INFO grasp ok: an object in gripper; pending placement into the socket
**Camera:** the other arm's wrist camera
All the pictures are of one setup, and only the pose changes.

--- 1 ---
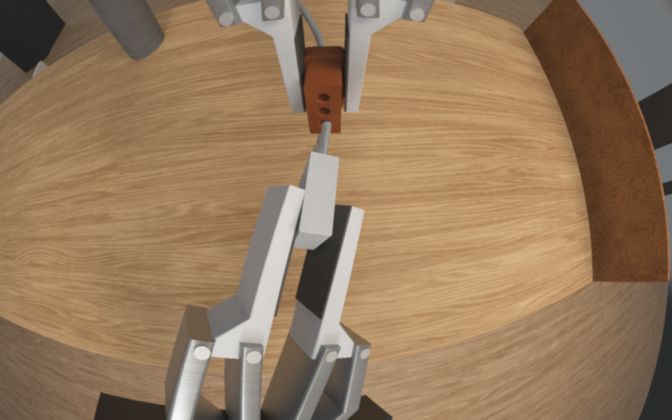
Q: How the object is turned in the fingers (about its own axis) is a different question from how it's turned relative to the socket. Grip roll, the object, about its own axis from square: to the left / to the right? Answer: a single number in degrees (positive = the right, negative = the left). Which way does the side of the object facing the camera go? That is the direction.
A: -19
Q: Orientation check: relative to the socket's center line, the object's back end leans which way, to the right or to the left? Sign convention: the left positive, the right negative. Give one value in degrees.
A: +5
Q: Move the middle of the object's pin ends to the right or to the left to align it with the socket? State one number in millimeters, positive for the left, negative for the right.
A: -1
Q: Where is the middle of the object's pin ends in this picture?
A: (321, 136)
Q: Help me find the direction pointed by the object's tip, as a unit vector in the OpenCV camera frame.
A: [0.09, -0.94, 0.33]
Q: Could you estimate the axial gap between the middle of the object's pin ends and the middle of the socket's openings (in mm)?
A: 12 mm

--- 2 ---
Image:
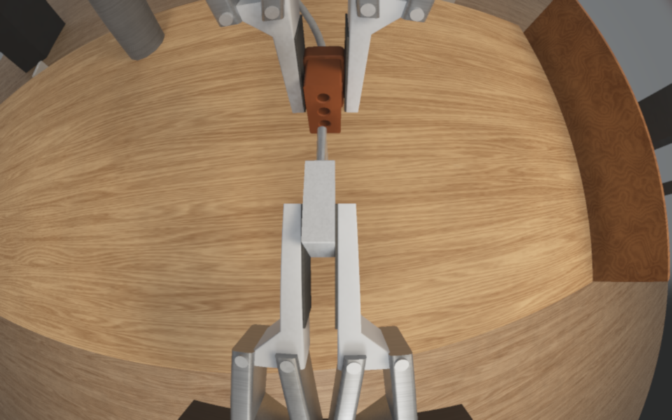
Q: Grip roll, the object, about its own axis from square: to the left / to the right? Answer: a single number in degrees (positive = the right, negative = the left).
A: 0
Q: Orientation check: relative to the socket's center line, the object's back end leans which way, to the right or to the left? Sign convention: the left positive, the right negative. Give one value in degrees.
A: 0
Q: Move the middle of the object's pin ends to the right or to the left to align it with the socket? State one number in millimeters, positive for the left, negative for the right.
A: 0
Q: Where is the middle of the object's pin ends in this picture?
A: (323, 142)
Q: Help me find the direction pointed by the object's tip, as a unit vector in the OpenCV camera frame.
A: [0.00, -0.94, 0.33]
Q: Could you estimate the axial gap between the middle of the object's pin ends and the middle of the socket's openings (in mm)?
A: 15 mm

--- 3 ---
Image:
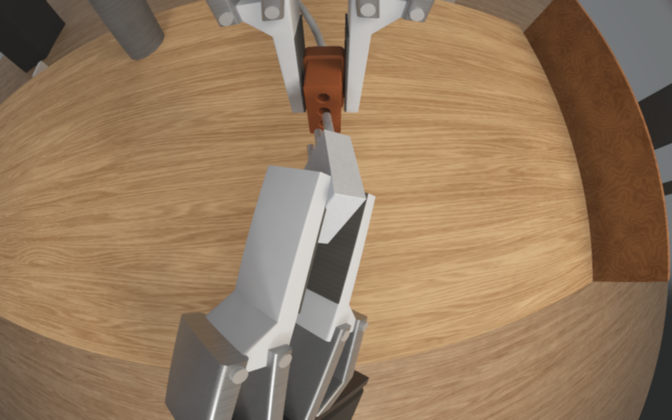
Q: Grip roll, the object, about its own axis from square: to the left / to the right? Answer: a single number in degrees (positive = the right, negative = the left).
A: -27
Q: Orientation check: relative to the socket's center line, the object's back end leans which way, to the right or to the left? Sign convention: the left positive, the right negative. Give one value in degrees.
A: -7
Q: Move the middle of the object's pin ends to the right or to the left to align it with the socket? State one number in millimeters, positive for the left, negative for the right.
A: -2
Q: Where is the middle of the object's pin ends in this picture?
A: (318, 131)
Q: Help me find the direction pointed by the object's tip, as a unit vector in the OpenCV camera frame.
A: [-0.13, -0.82, 0.55]
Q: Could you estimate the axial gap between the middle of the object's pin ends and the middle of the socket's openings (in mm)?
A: 10 mm

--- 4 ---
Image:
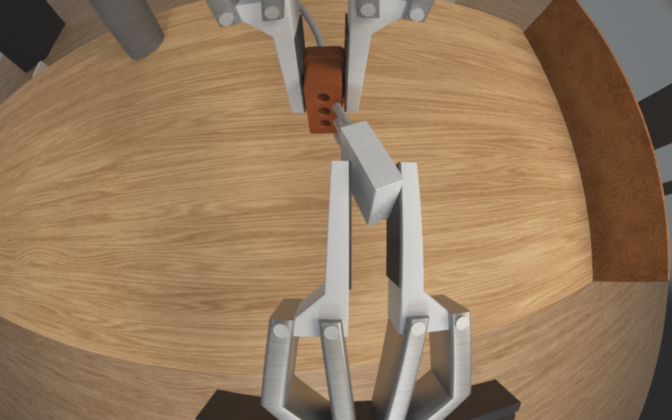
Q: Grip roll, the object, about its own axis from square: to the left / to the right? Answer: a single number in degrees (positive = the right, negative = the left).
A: -1
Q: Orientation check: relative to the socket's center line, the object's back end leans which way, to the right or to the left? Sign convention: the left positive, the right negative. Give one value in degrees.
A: -22
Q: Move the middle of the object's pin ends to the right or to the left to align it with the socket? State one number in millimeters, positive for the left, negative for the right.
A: +5
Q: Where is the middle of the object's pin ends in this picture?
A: (336, 121)
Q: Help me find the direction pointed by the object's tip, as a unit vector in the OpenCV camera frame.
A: [-0.37, -0.83, 0.42]
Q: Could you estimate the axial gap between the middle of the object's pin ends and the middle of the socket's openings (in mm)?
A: 5 mm

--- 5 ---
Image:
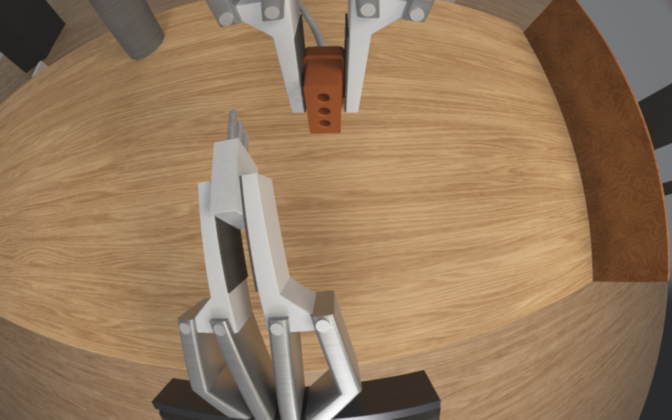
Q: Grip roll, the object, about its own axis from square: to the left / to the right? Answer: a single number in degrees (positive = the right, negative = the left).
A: +2
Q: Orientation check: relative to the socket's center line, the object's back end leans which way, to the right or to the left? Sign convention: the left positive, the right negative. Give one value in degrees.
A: -8
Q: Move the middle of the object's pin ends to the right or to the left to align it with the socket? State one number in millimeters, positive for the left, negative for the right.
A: -33
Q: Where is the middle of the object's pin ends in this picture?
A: (239, 123)
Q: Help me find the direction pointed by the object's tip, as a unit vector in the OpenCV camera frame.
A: [-0.12, -0.96, 0.26]
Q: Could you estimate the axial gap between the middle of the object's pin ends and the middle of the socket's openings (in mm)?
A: 5 mm
